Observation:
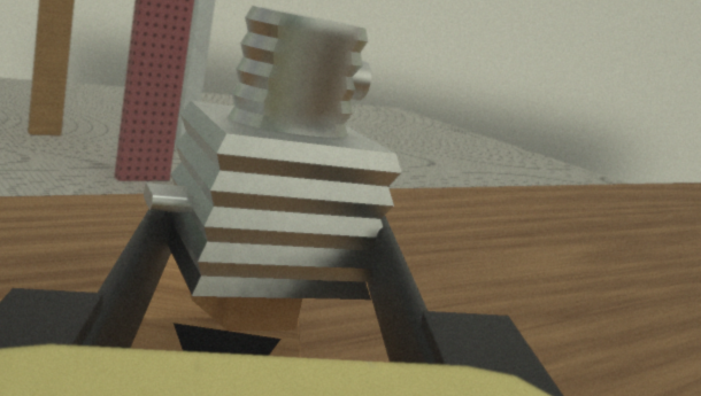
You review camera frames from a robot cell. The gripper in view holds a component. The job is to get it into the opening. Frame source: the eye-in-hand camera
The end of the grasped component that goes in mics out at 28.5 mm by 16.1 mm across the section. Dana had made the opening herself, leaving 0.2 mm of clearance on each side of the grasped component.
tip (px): [251, 315]
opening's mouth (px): [225, 345]
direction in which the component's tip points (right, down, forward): [-0.20, 0.95, 0.23]
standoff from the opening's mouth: 9.3 mm
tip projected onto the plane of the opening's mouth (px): [245, 348]
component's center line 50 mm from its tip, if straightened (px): [285, 121]
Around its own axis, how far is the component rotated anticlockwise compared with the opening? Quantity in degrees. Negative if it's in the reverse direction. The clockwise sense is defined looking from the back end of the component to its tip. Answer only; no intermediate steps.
19
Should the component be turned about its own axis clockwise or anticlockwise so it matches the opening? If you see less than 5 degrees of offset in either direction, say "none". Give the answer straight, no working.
clockwise
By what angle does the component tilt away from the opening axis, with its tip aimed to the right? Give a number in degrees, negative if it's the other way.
-1
